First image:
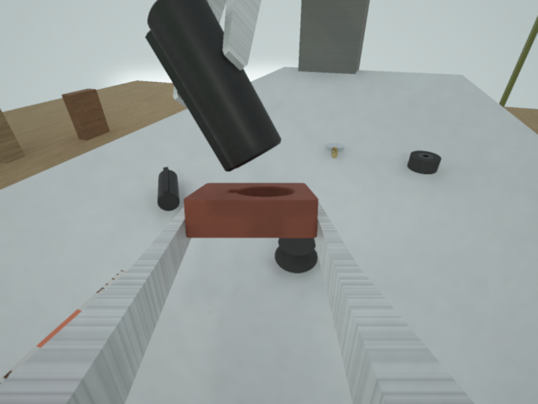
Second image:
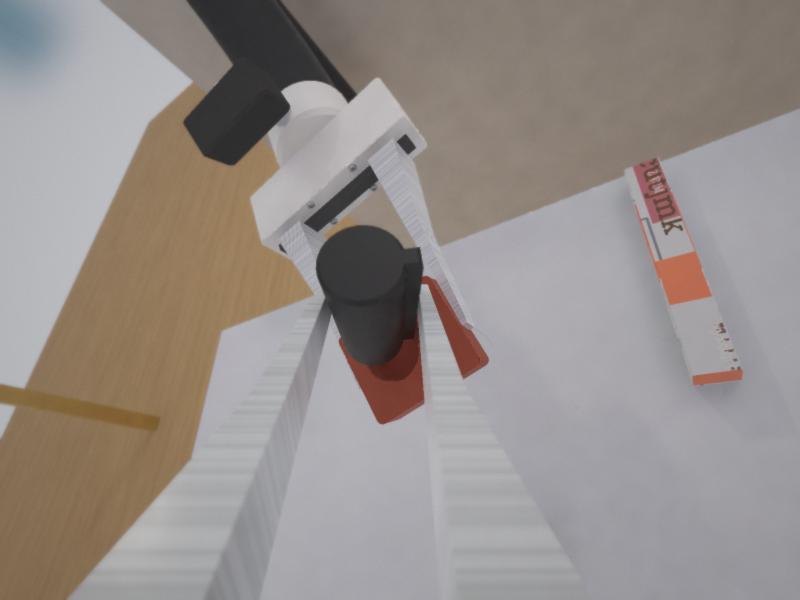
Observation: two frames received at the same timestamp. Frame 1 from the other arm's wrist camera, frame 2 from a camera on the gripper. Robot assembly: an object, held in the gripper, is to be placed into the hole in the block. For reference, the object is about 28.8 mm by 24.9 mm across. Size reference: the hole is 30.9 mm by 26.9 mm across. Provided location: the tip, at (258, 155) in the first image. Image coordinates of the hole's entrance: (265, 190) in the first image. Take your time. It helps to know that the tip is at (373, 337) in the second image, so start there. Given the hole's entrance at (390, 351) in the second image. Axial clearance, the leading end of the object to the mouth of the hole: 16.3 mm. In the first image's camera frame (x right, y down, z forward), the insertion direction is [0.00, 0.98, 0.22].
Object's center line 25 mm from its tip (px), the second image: (370, 315)
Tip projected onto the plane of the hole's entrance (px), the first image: (258, 192)
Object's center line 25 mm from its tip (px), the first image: (228, 103)
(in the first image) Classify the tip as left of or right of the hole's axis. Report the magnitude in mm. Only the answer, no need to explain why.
3 mm left
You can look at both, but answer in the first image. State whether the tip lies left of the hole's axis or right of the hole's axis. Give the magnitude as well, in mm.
3 mm left
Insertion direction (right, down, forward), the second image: [0.42, 0.13, 0.90]
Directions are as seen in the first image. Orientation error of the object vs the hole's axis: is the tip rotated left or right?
Right
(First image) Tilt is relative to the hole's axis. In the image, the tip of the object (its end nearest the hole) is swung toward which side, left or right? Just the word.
right
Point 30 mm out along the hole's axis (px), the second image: (355, 350)
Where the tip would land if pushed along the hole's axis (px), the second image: (391, 338)
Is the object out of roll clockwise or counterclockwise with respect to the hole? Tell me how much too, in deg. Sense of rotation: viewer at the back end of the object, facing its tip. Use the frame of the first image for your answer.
20° clockwise
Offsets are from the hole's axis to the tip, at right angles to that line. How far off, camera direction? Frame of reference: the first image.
5 mm too close to the camera.
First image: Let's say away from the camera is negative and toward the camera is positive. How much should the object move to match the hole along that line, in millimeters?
-5 mm
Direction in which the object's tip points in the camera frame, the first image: [0.49, 0.85, 0.19]
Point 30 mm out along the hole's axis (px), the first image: (265, 124)
